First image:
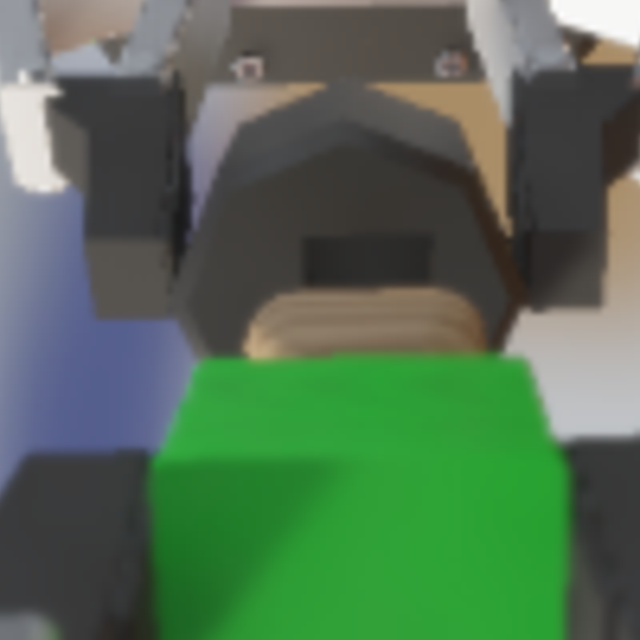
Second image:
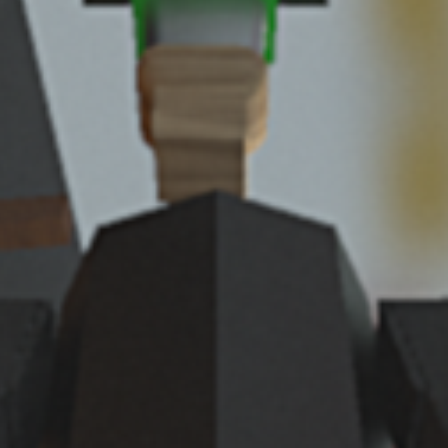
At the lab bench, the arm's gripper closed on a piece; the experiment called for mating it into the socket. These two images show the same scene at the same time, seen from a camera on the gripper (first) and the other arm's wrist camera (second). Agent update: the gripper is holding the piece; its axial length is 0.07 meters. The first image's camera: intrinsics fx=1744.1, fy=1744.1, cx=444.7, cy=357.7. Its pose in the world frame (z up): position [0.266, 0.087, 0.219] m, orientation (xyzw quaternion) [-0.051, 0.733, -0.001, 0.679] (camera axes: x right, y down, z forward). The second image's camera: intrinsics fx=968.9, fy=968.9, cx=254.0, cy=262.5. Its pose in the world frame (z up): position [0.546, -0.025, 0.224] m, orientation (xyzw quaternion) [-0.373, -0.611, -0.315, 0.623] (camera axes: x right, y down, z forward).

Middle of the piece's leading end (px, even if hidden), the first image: (369, 357)
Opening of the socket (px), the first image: (370, 297)
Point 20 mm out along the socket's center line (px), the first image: (370, 342)
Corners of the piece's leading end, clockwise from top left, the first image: (300, 292), (435, 290), (436, 420), (304, 422)
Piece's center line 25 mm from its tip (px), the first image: (367, 423)
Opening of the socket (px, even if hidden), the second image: (198, 289)
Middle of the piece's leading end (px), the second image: (200, 172)
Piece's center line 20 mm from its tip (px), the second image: (202, 93)
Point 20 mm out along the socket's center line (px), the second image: (199, 195)
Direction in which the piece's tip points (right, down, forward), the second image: [0.02, 0.75, -0.67]
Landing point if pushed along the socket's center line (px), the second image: (199, 289)
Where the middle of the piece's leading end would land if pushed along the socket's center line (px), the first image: (369, 297)
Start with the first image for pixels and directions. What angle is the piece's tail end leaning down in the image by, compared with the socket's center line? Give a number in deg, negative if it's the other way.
-2
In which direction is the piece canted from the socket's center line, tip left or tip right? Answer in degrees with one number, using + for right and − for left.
0
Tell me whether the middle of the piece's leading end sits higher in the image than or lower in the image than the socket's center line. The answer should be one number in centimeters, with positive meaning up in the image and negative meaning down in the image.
0.00
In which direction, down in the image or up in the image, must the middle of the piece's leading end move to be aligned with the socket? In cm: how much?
0.00 cm
